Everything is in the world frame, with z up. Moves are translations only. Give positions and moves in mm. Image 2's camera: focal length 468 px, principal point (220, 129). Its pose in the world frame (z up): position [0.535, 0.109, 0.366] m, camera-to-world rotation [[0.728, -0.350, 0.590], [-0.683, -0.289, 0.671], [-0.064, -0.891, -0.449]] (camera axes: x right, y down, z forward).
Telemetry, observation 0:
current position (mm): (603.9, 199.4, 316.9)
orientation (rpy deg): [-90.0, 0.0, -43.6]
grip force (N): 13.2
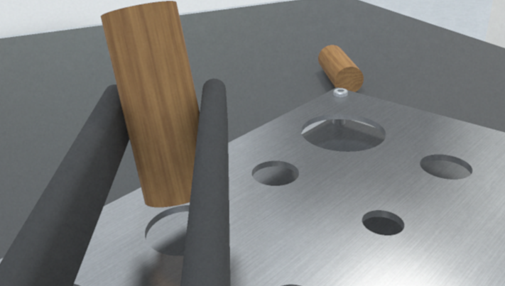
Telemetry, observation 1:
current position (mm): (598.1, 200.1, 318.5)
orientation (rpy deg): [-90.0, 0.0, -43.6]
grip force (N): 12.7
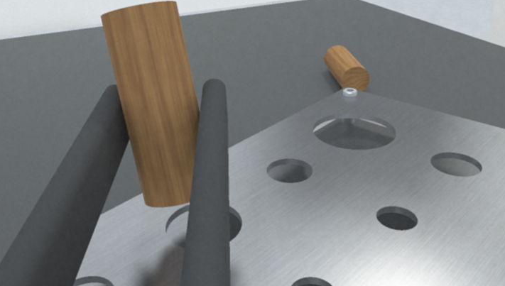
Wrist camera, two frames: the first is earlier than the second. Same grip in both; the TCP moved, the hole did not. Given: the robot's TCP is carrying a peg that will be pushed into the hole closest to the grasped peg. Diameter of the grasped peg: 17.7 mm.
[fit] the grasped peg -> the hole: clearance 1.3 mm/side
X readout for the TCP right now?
598.1
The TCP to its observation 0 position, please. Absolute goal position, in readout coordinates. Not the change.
(603.9, 199.4, 316.9)
